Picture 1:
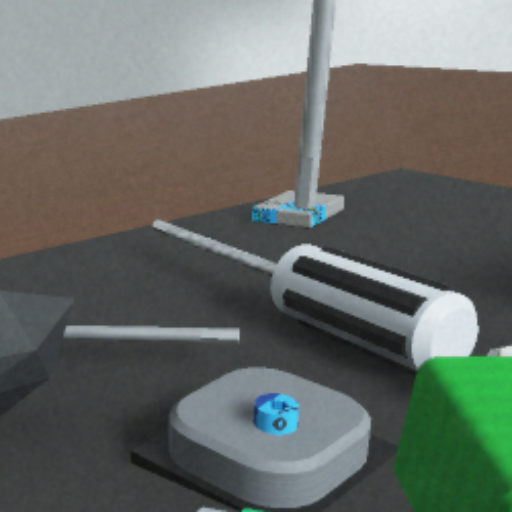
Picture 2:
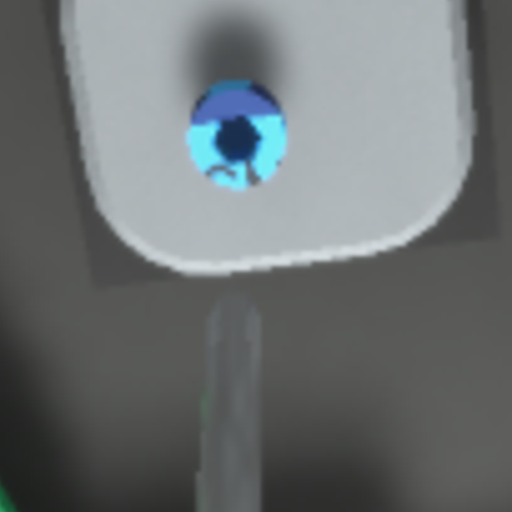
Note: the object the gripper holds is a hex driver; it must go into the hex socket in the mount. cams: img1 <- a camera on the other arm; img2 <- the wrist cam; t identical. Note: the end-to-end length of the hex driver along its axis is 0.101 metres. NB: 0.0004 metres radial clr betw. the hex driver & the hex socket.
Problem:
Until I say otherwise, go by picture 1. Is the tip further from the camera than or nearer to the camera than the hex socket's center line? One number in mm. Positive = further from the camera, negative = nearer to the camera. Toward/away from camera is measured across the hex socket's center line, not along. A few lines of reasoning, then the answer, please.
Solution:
Picture 1: tip at [304, 207], hex socket at [276, 404]
Picture 2: tip at [234, 315], hex socket at [237, 139]
Let g be the gap along the axis, d the offset away from picture 1's camera, and s the offset to the right in picture 1
s ≈ 2.4 mm
In picture 1 it looks 37.0 mm out along the axis: 0.87 g + 0.49 d = 37.0
In picture 2 it looks 12.7 mm out along the axis: 0.23 g - 0.66 d + 0.71 s = 12.7
Solving: g = 43.4 mm, d = -1.5 mm
Answer: -1.5

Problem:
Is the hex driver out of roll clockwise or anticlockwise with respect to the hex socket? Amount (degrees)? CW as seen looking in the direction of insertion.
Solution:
Hard to tell from this view: probably between 31° clockwise and 2° clockwise. A closer look or another angle would help.

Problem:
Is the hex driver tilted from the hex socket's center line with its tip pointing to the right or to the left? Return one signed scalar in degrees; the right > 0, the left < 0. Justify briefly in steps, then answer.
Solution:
Tip at [304, 207]
30 mm back along its center line: [320, 41]
If it were straight, that would be at [317, 41]
The difference has a component of 3.2 px to the right
At about 5.97 px/mm, that's 3.2 / 5.97 = 0.5 mm
Its back end leans asin(0.5 / 30) = 1° that way, so its tip points to the left
Answer: -1
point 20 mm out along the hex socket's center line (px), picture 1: [283, 316]
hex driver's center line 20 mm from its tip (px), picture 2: [232, 415]
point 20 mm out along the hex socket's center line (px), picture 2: [234, 195]
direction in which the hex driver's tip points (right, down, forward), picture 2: [-0.02, -0.50, 0.87]
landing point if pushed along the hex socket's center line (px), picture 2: [240, 170]
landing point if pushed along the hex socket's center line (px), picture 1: [288, 409]
